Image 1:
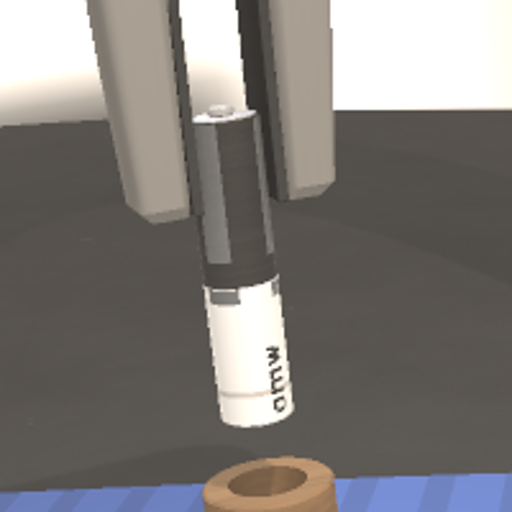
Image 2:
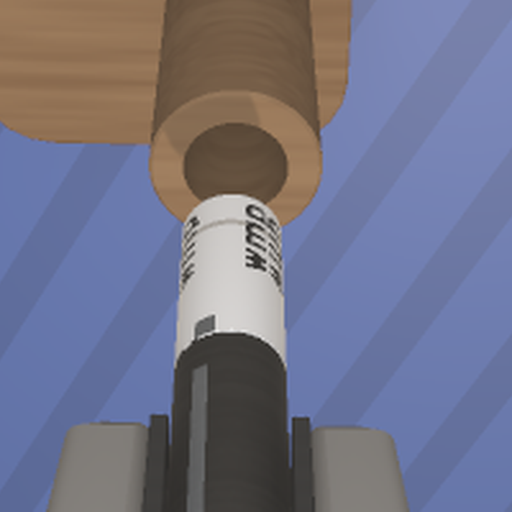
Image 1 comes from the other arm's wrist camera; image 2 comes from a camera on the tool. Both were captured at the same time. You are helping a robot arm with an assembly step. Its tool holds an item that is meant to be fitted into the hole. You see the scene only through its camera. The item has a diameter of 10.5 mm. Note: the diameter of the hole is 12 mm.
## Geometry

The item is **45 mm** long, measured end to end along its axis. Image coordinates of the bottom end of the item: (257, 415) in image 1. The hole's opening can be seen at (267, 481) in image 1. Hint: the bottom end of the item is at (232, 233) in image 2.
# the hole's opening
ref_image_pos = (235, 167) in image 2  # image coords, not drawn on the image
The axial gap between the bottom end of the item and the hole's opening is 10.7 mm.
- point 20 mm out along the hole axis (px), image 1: (250, 353)
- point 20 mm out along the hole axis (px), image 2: (234, 288)
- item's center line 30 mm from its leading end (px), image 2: (229, 457)
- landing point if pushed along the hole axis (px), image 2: (232, 172)
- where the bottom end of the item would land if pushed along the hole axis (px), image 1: (266, 483)

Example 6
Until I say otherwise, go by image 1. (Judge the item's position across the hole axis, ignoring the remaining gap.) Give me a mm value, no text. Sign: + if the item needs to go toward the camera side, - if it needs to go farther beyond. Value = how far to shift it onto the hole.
-0.7

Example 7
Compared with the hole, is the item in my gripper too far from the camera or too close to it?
It's too close to the camera.
